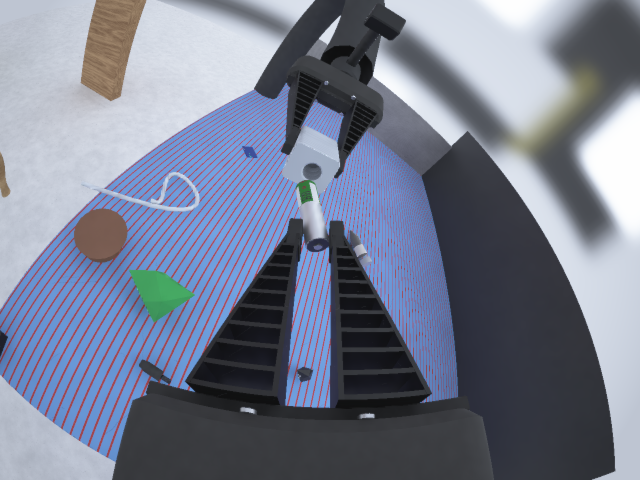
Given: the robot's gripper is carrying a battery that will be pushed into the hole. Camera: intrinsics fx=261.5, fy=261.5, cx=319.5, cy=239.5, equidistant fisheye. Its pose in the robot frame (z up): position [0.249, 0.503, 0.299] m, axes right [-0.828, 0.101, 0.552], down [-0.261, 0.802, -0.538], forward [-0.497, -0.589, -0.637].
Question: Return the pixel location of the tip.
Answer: (305, 187)
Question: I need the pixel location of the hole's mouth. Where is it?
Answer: (311, 172)
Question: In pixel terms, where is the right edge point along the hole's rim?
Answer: (321, 173)
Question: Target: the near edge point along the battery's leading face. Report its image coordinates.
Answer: (307, 179)
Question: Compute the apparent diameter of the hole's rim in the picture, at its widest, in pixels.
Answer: 19 px
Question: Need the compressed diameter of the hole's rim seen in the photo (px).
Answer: 17 px
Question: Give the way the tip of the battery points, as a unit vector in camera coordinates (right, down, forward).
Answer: [-0.17, -0.80, 0.58]
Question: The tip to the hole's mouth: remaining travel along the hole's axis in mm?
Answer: 25.3 mm
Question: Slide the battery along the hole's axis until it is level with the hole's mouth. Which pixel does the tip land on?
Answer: (307, 172)
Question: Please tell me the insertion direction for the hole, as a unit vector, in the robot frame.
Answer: [-0.24, -0.96, -0.15]
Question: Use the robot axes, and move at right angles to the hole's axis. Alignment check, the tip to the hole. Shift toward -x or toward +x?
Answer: -x
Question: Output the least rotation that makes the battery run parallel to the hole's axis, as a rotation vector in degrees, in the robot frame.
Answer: [6, 1, -17]
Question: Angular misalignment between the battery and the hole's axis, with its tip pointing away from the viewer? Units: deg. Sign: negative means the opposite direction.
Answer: -13.4
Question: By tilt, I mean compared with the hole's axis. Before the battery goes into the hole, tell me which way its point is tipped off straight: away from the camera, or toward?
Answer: Toward
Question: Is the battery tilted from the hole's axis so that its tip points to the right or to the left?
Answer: Left
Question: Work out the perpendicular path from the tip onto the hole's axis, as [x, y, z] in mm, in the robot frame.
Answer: [-2.6, 0.4, 1.6]
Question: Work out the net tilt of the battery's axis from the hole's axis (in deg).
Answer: 18.5 degrees
